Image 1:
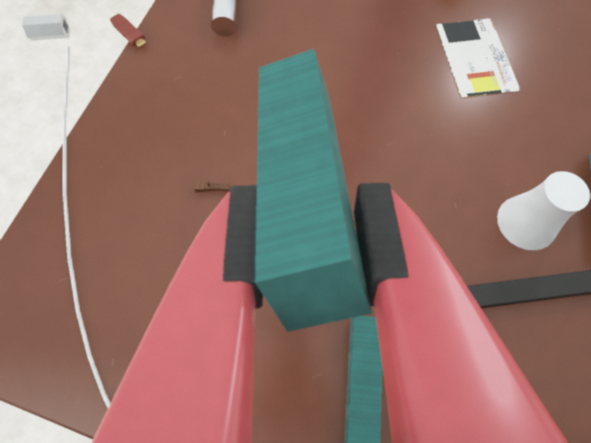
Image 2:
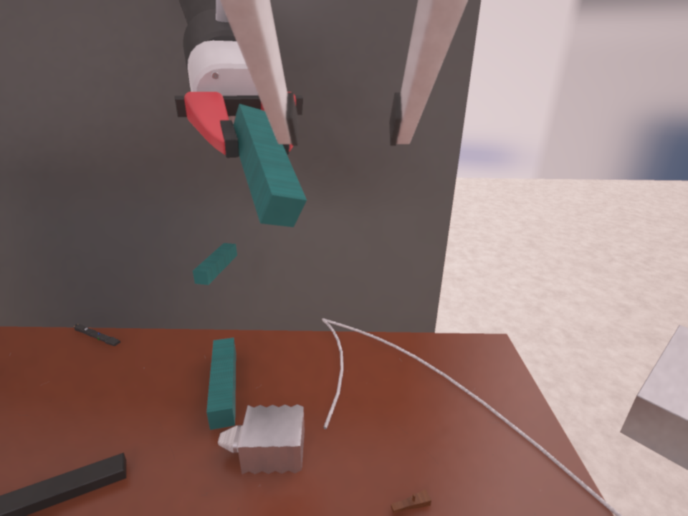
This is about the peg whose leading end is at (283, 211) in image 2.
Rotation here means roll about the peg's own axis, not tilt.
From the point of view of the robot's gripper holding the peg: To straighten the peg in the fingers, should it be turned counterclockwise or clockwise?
Clockwise
